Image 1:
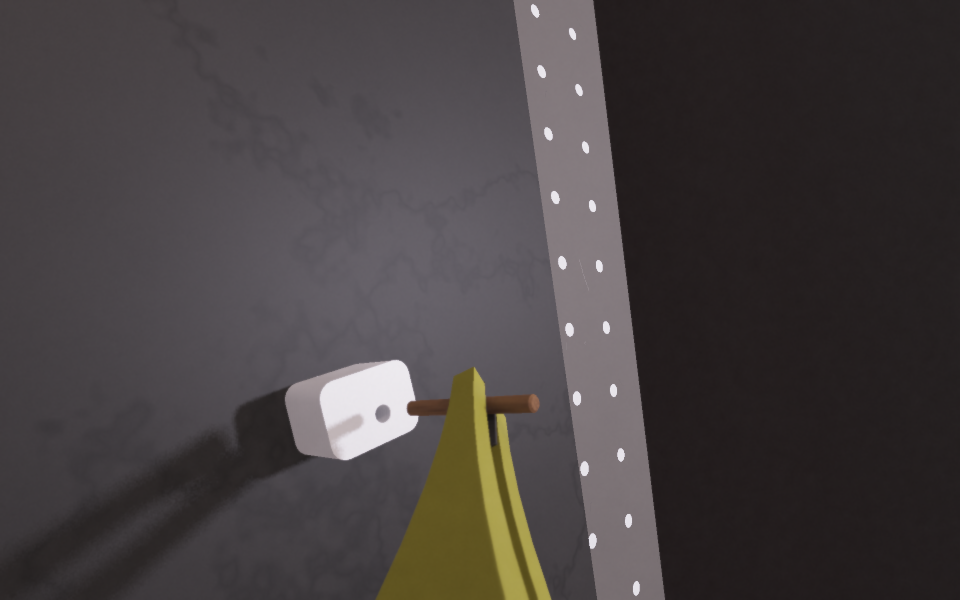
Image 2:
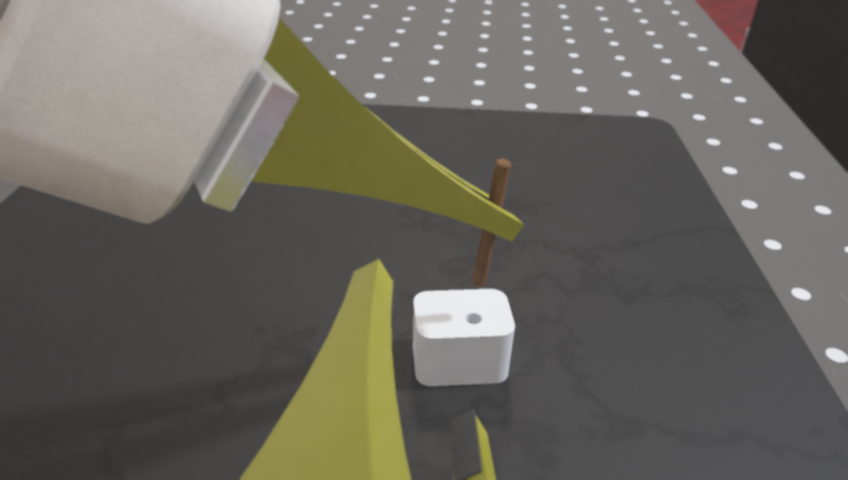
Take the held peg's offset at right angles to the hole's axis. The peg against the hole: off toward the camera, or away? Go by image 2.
away
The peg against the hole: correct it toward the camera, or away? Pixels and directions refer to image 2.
toward the camera
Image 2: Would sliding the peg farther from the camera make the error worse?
Yes
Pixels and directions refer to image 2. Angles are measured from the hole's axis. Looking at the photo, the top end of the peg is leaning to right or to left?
right
